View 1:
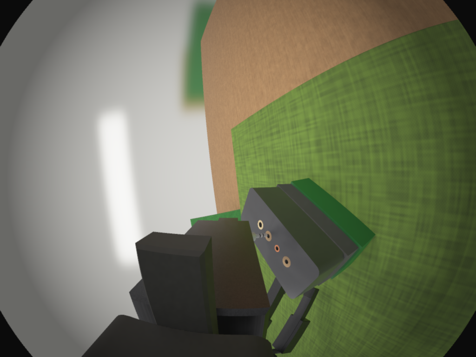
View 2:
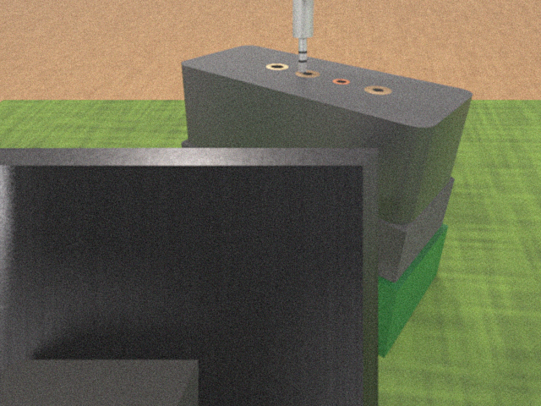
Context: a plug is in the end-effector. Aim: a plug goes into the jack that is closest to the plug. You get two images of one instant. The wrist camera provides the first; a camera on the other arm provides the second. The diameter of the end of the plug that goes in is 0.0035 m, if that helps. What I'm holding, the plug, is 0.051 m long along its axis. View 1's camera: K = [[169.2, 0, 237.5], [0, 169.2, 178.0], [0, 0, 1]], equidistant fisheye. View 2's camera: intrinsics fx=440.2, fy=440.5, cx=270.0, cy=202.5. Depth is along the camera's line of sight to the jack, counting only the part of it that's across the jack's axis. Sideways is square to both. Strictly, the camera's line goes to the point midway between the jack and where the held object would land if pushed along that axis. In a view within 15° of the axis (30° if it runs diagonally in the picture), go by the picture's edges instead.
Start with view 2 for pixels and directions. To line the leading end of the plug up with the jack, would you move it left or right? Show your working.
Tip at (302, 72), jack at (307, 73)
Gap along the axis ≈ 0.2 mm
Pushed straight in, it lands at (302, 73)
Its miss has a component of 5.3 px left
Scale that way ≈ 2.45 px/mm
Offset = 5.3 / 2.45 = 2.2 mm
So: right
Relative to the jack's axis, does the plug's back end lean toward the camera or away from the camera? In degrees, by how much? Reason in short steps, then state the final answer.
Tip at (302, 72)
20 mm back along its center line: (303, 20)
If it were straight, that would be at (305, 20)
The difference has a component of 0.6 px away from the camera
At about 0.48 px/mm, that's 0.6 / 0.48 = 1.2 mm
Its back end leans asin(1.2 / 20) = 3° that way, so its tip points toward the camera
So: away, 3°
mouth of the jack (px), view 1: (268, 236)
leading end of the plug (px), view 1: (266, 234)
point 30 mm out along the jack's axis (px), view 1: (239, 241)
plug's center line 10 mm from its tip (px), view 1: (257, 236)
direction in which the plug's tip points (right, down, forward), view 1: [0.91, 0.06, 0.40]
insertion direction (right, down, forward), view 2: [-0.02, 0.84, 0.54]
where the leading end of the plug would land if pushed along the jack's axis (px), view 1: (266, 234)
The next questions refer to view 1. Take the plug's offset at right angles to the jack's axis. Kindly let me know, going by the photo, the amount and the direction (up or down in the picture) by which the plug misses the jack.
Up, 1.4 mm
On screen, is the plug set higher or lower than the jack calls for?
higher
